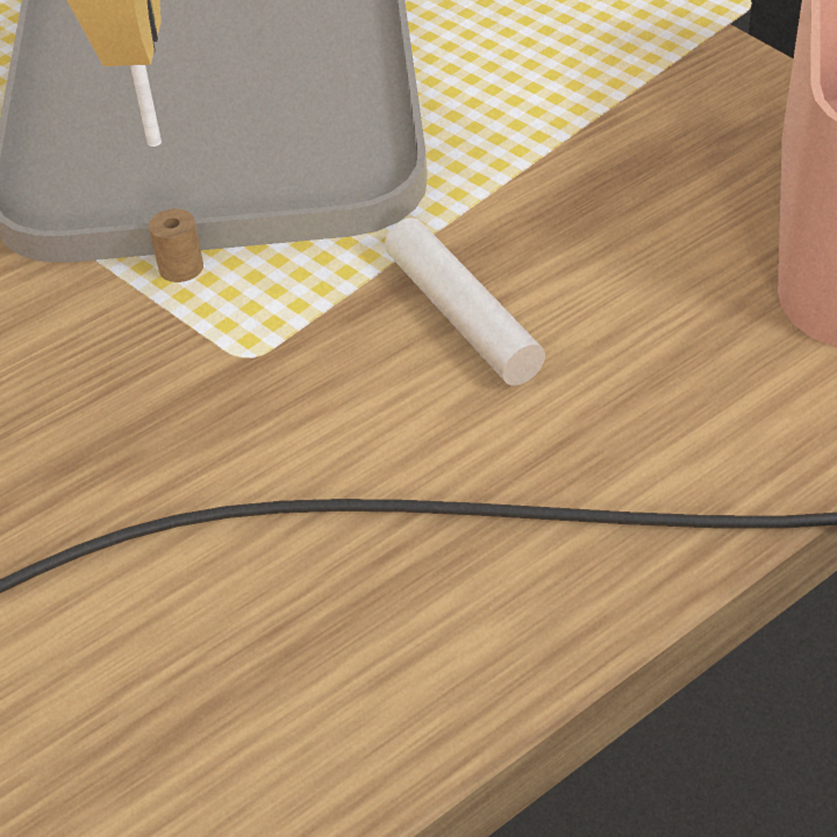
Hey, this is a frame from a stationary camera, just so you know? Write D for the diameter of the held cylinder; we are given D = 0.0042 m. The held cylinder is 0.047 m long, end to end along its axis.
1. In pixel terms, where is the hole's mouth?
(171, 223)
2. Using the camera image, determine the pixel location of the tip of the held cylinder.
(154, 142)
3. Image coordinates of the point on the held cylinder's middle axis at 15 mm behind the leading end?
(145, 99)
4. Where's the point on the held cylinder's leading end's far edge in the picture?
(153, 138)
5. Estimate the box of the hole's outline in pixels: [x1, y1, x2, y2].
[163, 218, 179, 228]
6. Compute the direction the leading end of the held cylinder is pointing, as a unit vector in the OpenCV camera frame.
[0.05, 0.69, 0.73]
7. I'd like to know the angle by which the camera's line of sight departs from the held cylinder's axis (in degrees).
55
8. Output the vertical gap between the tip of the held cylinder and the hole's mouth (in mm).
30.0
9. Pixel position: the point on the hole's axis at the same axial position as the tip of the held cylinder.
(154, 143)
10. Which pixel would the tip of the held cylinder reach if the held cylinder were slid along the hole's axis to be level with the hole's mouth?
(171, 222)
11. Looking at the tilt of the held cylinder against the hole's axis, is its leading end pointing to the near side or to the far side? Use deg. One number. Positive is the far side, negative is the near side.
0
